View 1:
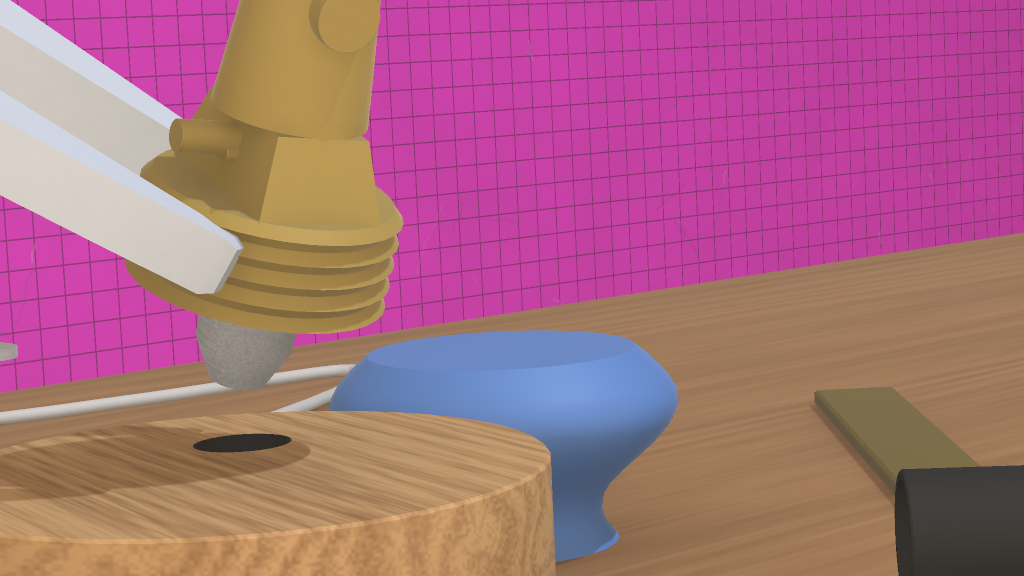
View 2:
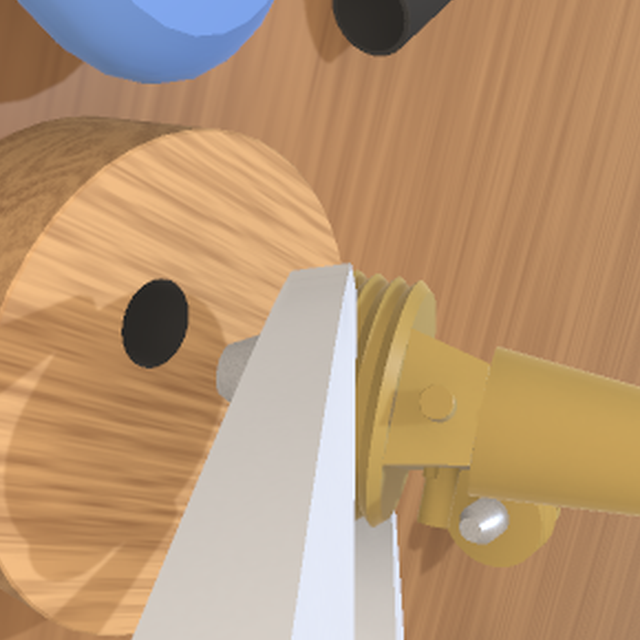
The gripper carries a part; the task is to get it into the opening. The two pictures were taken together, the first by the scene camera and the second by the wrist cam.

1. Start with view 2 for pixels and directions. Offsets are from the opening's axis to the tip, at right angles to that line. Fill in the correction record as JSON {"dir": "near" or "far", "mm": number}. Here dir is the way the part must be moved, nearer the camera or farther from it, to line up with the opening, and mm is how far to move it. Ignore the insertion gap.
{"dir": "near", "mm": 6}

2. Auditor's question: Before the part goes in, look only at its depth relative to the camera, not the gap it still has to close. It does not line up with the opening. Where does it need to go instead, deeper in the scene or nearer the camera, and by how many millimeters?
Nearer the camera, 6 mm

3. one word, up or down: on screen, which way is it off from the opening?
down

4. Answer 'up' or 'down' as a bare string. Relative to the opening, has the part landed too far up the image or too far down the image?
down

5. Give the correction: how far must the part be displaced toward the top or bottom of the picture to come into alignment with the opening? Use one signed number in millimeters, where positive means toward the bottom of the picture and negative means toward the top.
-3 mm

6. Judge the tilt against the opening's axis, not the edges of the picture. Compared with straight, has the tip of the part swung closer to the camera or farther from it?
closer

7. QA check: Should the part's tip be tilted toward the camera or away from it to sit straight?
The tip should be tilted 19° away from the camera.

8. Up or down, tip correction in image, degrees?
Up 6°
